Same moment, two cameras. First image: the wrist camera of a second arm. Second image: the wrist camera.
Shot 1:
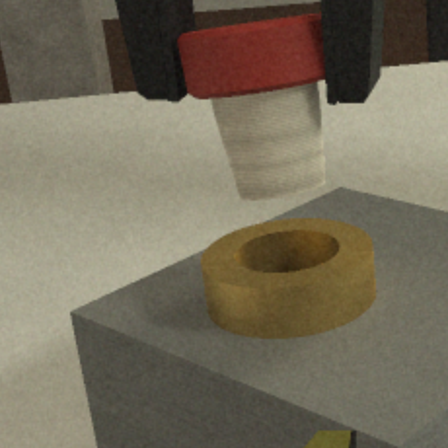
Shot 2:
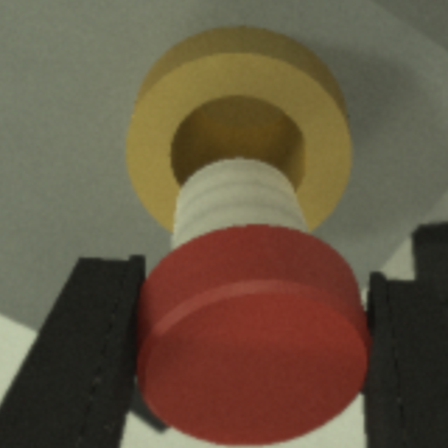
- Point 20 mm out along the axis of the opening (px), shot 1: (277, 155)
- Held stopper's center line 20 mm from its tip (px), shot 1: (264, 87)
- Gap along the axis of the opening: 0.0127 m

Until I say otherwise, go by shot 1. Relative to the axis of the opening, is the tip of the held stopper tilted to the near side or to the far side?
Near side

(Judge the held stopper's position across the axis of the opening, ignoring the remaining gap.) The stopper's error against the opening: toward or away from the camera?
Away

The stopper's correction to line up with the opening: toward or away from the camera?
Toward

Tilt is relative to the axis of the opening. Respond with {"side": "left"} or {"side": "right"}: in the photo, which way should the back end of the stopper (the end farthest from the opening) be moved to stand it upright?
{"side": "right"}
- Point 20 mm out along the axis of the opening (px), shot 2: (234, 227)
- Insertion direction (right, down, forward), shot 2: [-0.02, -0.52, 0.85]
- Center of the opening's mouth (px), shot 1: (287, 250)
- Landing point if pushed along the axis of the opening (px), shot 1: (288, 248)
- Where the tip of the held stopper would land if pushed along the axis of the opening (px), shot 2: (239, 165)
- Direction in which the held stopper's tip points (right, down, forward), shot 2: [-0.12, -0.63, 0.77]
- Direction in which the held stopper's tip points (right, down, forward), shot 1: [0.14, 0.96, 0.23]
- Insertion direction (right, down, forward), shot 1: [0.04, 0.93, 0.36]
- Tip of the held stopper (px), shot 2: (236, 207)
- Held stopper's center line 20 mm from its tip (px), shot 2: (248, 304)
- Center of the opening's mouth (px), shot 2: (239, 158)
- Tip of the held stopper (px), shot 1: (282, 188)

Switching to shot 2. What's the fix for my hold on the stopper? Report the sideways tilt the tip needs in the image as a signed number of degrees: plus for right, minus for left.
6.6°

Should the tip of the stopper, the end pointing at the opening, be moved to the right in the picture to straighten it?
Yes
